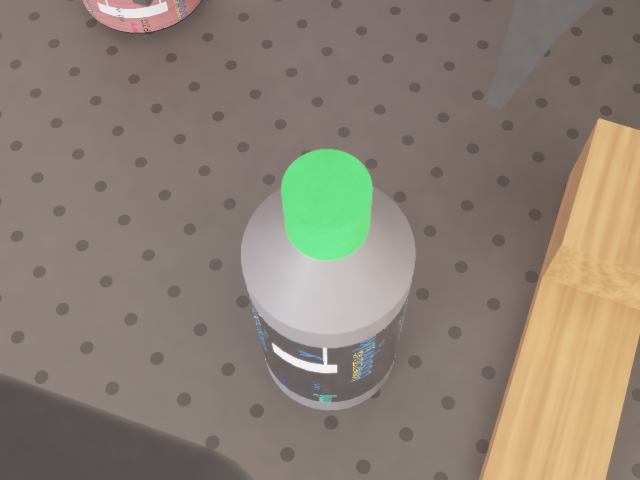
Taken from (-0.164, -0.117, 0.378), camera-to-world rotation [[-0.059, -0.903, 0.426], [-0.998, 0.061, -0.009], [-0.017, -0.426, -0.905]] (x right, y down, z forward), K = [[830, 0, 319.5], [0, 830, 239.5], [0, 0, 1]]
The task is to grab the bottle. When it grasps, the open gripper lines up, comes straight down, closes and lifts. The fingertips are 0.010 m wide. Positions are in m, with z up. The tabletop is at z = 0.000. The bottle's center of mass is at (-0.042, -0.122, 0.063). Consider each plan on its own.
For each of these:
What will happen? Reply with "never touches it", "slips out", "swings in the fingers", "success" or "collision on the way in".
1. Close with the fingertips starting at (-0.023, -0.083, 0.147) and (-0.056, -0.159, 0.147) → success
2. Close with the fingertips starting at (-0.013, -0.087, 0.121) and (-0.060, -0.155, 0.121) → success
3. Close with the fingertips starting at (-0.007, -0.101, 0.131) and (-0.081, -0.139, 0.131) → success
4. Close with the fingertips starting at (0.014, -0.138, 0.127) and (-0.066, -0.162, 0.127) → never touches it
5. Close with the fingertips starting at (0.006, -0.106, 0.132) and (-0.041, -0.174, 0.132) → never touches it
